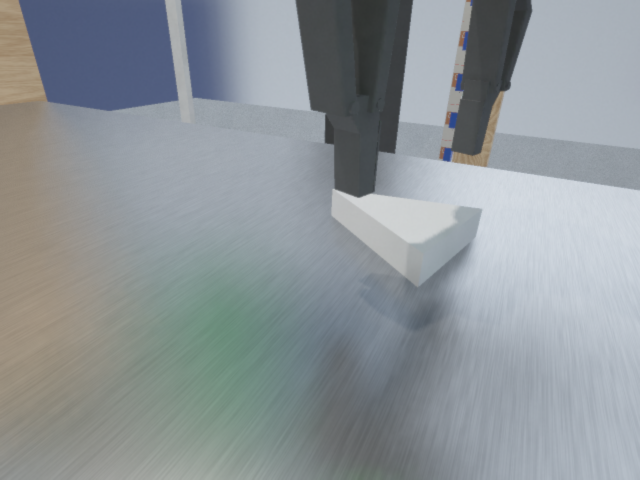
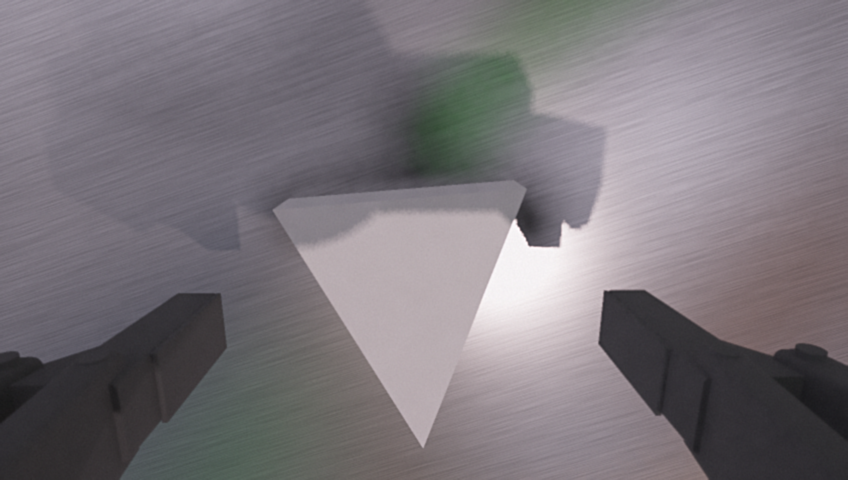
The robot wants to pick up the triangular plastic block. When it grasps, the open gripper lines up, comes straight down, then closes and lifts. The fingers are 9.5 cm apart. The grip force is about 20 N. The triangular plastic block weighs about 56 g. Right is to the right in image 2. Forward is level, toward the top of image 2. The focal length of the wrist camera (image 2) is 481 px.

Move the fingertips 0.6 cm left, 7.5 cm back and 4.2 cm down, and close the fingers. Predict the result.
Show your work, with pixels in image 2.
Open fingertips: (272, 460) and (525, 456)
Their height above the table: 0.5 cm
Way in: clear.
Between the pads: nothing. They close 0.7 cm to the side of it.
Answer: The fingers miss it, and close on air.

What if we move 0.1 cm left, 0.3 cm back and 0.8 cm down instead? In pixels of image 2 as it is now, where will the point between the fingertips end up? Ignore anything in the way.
(410, 318)

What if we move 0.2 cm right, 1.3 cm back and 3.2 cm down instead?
(419, 313)
